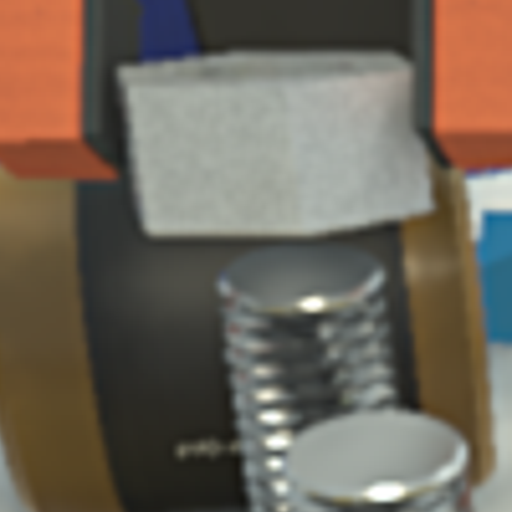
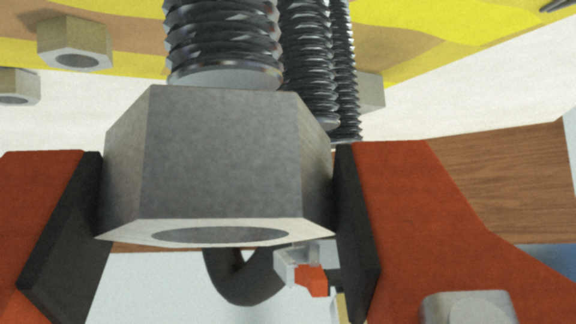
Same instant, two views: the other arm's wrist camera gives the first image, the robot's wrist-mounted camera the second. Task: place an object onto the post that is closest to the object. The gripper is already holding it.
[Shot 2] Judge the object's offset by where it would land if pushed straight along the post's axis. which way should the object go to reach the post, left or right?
right
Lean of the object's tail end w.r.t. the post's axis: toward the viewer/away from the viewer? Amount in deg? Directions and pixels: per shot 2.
toward, 12 deg
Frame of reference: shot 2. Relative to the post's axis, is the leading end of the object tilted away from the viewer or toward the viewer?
away
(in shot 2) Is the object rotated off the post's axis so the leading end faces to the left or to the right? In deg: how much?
right, 5 deg
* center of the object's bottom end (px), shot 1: [284, 211]
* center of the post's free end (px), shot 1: [301, 271]
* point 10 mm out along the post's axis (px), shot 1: [288, 175]
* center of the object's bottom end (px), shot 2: [224, 133]
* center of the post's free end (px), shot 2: [227, 87]
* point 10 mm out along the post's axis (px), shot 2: [232, 160]
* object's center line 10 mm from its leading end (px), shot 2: [222, 207]
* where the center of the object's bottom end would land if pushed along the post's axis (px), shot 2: [220, 88]
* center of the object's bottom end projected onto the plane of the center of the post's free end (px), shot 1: [292, 271]
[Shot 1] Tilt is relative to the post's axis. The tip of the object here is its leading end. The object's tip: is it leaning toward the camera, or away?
toward
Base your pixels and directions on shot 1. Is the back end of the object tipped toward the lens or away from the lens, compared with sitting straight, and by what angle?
Away from the lens, 13°
